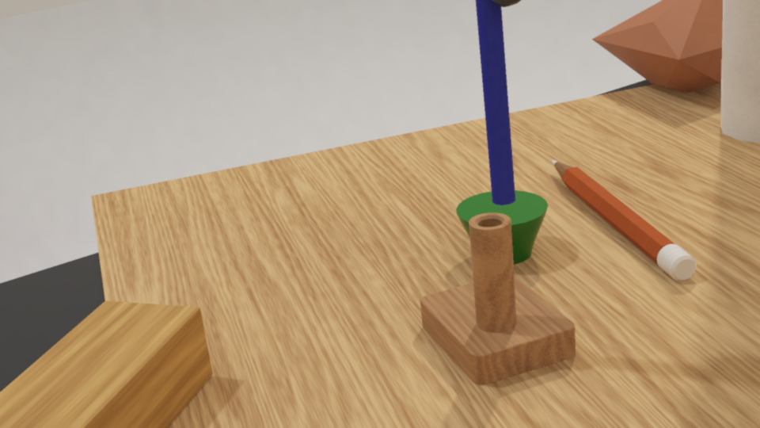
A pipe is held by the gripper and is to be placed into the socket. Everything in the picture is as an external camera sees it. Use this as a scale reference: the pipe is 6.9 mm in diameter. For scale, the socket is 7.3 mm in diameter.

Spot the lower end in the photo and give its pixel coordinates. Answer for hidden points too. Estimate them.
(503, 200)
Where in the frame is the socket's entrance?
(489, 221)
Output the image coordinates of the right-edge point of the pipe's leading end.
(515, 199)
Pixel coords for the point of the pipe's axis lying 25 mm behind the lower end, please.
(497, 120)
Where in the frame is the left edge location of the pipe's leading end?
(492, 201)
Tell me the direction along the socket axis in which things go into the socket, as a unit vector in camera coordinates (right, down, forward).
[0.10, 0.92, 0.39]
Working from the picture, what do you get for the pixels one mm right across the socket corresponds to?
3.3
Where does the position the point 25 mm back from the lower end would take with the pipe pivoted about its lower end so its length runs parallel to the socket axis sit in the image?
(499, 119)
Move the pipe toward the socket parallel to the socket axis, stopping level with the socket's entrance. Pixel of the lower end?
(505, 222)
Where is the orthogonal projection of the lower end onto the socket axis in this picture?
(488, 199)
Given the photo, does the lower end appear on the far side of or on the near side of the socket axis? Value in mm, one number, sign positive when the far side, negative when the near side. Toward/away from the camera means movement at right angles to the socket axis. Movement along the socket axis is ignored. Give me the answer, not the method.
-2
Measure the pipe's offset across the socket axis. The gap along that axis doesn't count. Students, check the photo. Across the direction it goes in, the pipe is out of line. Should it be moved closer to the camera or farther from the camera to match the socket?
Farther
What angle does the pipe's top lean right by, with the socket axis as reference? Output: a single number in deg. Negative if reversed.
-1
